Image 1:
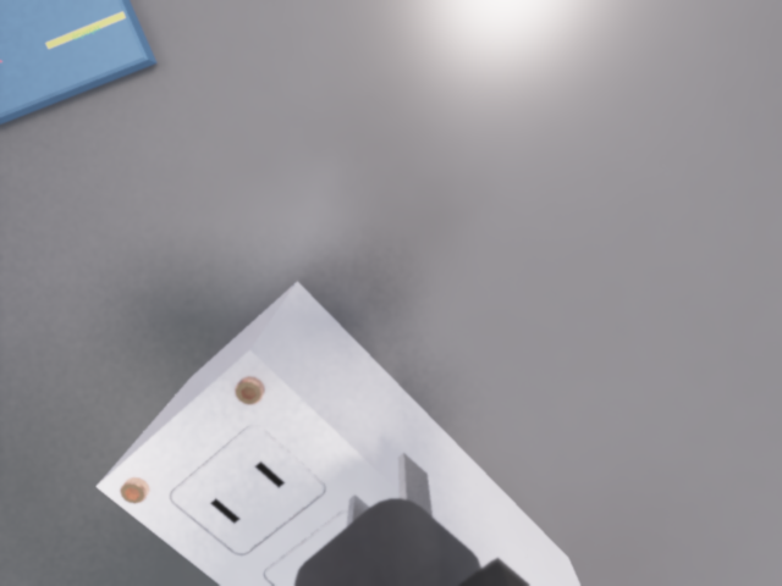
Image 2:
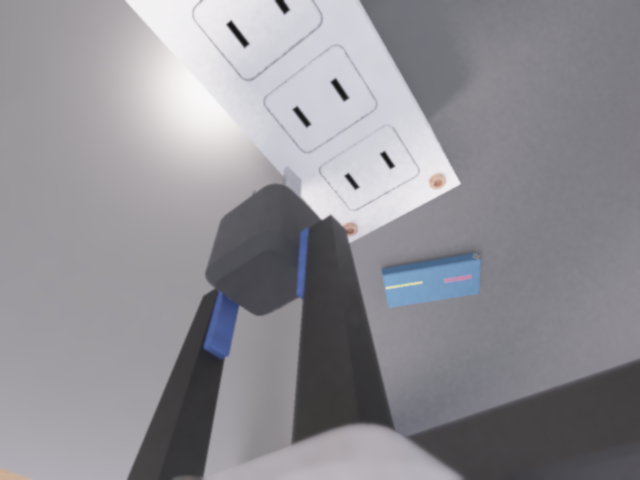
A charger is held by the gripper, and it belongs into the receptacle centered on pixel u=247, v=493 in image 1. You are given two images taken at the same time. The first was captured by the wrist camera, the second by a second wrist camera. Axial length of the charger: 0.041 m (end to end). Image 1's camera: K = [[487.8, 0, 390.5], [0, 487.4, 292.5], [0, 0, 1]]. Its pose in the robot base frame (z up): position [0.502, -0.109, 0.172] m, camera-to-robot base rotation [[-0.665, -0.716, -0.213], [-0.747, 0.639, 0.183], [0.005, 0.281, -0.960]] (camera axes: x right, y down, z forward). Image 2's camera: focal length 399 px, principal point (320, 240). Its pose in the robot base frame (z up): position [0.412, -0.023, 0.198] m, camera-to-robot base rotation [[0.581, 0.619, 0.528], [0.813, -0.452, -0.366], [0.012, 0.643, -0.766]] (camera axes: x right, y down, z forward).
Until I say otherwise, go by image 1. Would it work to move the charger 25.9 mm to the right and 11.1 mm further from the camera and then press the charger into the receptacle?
Not yet. That move goes the wrong way. Roll the charger 3° clockwise, as seen from its back end. Shift the charger 25.9 mm to the left and 11.1 mm further from the camera. Then guide it straight in.
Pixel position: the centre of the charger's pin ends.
(388, 485)
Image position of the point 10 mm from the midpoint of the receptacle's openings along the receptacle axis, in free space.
(231, 531)
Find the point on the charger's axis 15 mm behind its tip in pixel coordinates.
(388, 548)
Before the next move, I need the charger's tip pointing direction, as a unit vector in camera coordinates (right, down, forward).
[0.00, -0.28, 0.96]
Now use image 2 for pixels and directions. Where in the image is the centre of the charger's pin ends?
(277, 185)
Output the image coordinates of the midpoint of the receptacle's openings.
(369, 171)
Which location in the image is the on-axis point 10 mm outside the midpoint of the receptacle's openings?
(373, 188)
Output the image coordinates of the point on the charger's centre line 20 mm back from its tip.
(271, 226)
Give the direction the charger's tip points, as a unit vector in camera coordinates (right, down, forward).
[-0.01, -0.64, 0.76]
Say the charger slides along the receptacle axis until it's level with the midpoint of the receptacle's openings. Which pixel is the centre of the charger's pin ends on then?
(278, 177)
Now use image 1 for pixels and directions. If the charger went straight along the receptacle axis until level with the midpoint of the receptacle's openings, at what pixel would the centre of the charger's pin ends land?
(388, 470)
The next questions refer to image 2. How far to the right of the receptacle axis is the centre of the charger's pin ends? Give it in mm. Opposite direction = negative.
-28.2
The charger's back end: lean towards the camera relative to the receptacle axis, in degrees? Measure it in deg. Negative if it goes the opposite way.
0
